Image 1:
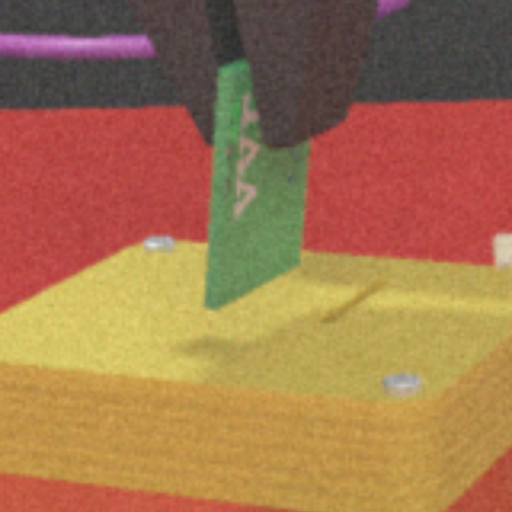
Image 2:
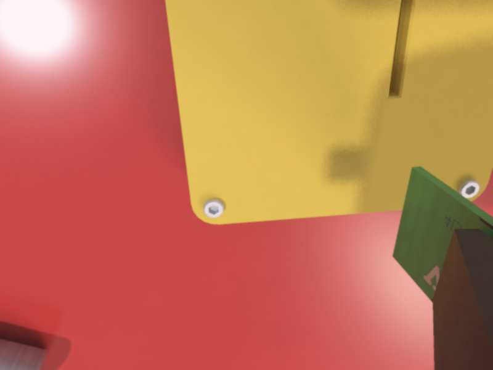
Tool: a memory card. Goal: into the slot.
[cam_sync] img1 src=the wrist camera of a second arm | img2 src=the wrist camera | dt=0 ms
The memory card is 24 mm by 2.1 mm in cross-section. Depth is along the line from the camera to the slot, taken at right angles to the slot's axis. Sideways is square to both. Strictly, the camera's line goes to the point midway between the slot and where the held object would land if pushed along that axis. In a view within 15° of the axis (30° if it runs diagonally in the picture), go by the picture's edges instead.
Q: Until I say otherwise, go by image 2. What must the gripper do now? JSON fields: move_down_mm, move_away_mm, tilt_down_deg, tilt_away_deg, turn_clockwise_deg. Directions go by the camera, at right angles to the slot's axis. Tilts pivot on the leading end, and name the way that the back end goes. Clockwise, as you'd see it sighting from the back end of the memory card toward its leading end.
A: {"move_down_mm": -27.5, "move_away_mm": -23.5, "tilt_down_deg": 5, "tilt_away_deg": -6, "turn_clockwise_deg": -2}
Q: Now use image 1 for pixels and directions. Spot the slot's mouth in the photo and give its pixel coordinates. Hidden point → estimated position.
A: (354, 299)
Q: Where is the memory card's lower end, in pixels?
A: (253, 287)
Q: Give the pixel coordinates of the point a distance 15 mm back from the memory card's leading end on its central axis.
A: (261, 180)
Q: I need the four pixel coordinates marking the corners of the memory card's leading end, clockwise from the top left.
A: (203, 308), (286, 263), (299, 266), (217, 312)
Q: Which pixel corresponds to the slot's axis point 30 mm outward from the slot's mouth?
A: (347, 102)
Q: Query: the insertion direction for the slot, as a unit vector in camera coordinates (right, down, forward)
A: [0.03, 0.92, 0.38]
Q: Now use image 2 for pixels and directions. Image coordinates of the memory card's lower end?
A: (405, 213)
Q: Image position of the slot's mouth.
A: (402, 40)
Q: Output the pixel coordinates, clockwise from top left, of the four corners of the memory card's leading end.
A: (411, 166), (420, 165), (399, 254), (391, 255)
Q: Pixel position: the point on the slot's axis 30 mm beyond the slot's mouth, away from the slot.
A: (490, 70)
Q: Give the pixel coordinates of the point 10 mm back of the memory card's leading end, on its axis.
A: (432, 238)
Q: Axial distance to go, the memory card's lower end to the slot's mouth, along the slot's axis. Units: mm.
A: 12.0 mm
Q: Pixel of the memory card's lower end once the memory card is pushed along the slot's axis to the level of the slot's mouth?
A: (384, 188)
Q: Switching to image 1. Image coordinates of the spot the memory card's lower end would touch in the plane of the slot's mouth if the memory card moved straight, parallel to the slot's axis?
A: (257, 371)
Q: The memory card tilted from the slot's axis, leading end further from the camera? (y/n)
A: yes
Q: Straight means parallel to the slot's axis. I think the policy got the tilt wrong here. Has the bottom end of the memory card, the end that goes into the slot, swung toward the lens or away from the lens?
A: away
